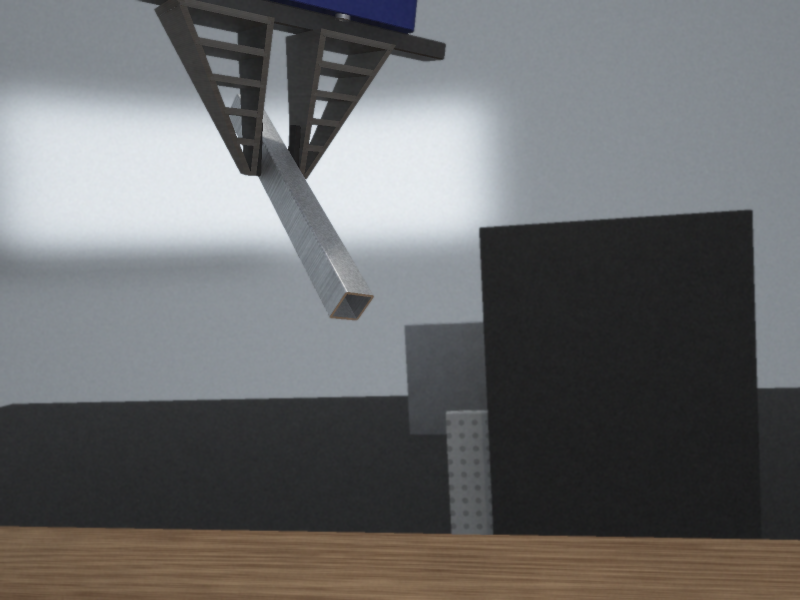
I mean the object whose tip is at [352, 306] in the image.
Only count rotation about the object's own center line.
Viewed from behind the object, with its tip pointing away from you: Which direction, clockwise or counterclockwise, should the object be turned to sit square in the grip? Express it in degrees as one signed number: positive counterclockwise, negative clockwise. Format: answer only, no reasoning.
-13
